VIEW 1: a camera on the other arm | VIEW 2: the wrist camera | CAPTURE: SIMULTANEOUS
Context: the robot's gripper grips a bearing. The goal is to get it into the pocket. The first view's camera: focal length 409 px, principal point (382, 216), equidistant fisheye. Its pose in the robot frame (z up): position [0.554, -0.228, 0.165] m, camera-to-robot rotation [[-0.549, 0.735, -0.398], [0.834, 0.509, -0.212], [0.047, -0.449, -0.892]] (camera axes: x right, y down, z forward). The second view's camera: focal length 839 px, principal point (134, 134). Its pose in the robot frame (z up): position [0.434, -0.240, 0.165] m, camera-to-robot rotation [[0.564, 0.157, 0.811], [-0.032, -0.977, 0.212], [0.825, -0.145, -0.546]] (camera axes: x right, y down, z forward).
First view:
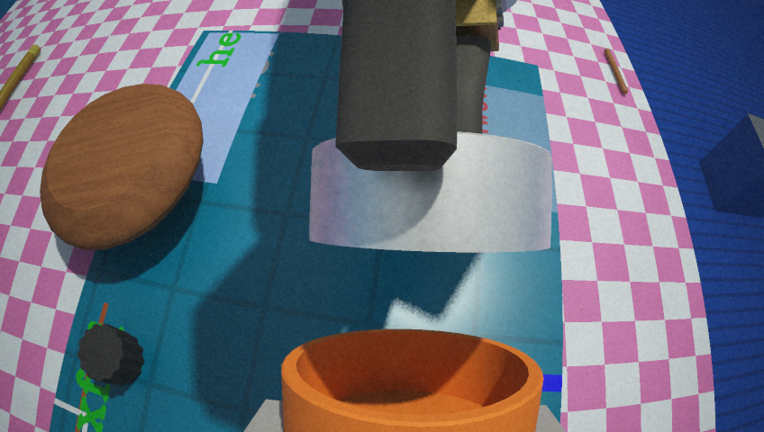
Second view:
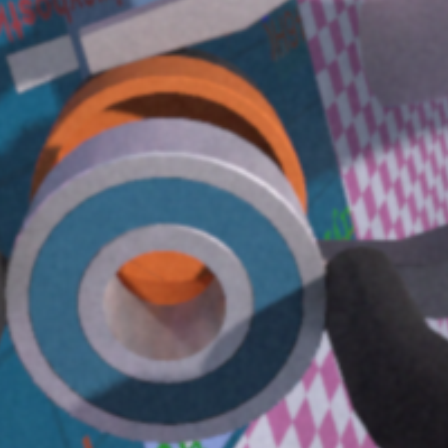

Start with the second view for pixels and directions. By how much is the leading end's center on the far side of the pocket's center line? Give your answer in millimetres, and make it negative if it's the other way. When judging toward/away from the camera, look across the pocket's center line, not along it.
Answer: -1.8

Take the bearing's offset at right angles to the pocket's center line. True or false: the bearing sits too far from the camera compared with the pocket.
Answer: False
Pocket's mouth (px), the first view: (412, 362)
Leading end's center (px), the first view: (429, 242)
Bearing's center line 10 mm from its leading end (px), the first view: (431, 178)
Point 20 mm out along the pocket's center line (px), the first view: (418, 240)
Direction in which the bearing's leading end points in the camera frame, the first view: [-0.03, 1.00, 0.00]
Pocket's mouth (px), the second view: (167, 211)
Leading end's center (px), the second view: (165, 256)
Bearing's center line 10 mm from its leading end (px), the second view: (164, 292)
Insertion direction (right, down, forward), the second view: [0.04, -0.29, 0.96]
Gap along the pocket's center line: 19.8 mm
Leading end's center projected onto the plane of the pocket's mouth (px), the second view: (165, 200)
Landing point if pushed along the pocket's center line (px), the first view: (423, 363)

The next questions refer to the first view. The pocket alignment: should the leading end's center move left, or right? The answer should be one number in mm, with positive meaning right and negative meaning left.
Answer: -1.8

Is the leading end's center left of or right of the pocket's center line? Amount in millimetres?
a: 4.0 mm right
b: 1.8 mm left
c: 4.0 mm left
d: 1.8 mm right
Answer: d
